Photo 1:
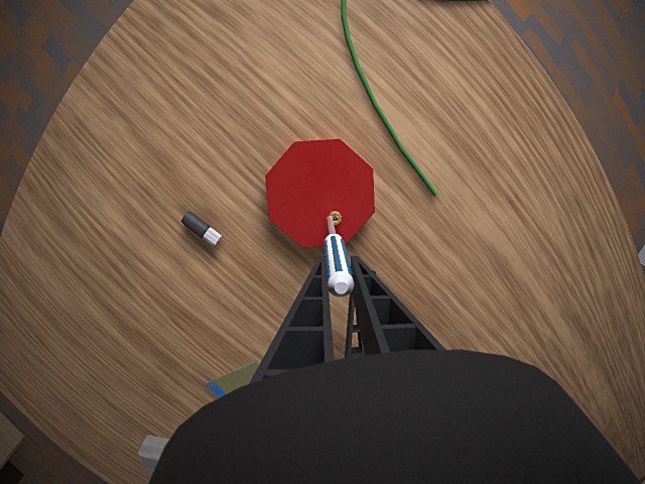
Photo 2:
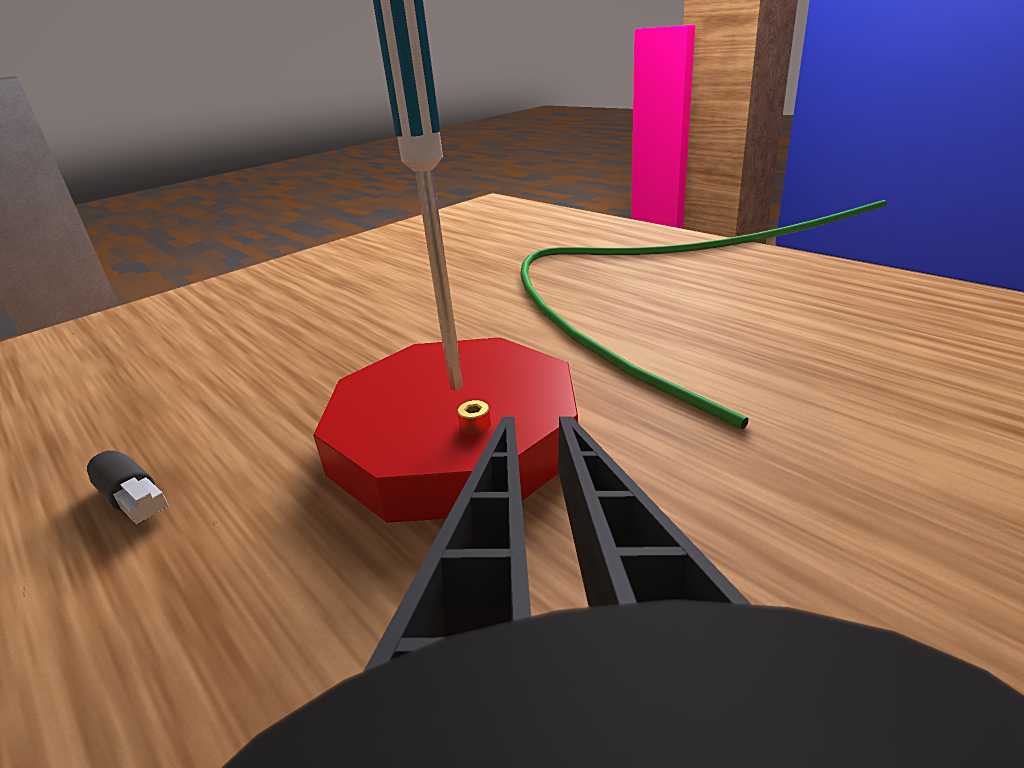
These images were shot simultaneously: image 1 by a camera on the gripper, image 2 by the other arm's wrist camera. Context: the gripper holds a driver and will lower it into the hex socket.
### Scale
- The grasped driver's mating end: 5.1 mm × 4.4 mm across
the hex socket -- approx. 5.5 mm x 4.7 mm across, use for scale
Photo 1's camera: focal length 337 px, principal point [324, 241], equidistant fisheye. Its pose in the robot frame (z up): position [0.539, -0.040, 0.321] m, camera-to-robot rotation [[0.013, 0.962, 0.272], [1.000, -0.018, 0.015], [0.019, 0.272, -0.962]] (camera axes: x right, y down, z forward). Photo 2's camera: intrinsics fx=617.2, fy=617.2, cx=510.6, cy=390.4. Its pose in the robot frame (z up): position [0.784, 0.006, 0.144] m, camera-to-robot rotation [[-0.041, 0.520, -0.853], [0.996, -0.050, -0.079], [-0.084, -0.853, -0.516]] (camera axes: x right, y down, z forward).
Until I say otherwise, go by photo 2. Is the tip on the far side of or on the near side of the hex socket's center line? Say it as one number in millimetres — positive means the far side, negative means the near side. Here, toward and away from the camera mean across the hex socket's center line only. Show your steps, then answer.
Photo 2: tip at [456, 387], hex socket at [473, 408]
Photo 1: tip at [329, 218], hex socket at [335, 218]
Let g be the gap along the axis, d the offset away from photo 2's camera, and s the offset to the right in photo 2
s ≈ -4.6 mm
In photo 2 it looks 8.0 mm out along the axis: 0.85 g + 0.53 d + 0.01 s = 8.0
In photo 1 it looks -1.4 mm out along the axis: 0.21 g - 0.98 d + 0.05 s = -1.4
Solving: g = 7.7 mm, d = 2.8 mm
Answer: 2.8
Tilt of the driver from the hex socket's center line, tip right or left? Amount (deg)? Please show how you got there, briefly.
Tip at [456, 387]
50 mm back along its center line: [435, 249]
If it were straight, that would be at [435, 249]
The difference has a component of 0.0 px left
At about 3.24 px/mm, that's 0.0 / 3.24 = 0.0 mm
Its tail end leans asin(0.0 / 50) = 0° that way
Answer: 0°
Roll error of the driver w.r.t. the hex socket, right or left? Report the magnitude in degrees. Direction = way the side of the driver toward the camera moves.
Unclear from this view: somewhere between 4° right and 35° right. A closer look or another angle would help.
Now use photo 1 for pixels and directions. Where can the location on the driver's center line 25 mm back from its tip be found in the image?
[330, 224]
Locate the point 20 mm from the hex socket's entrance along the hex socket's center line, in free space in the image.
[336, 223]
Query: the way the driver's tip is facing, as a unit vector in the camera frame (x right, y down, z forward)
[-0.02, -0.27, 0.96]
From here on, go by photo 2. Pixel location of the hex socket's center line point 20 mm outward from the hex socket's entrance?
[466, 358]
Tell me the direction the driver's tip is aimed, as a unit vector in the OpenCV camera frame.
[0.08, 0.85, 0.52]
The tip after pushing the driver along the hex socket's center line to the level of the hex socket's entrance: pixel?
[459, 406]
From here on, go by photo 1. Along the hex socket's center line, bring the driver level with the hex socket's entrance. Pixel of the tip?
[329, 216]
